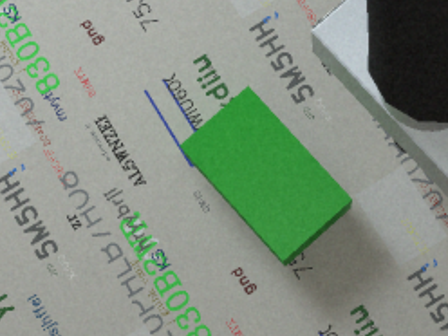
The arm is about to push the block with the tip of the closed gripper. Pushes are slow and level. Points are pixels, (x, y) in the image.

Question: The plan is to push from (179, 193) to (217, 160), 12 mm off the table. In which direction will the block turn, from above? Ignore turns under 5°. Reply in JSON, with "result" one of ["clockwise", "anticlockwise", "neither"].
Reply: {"result": "clockwise"}
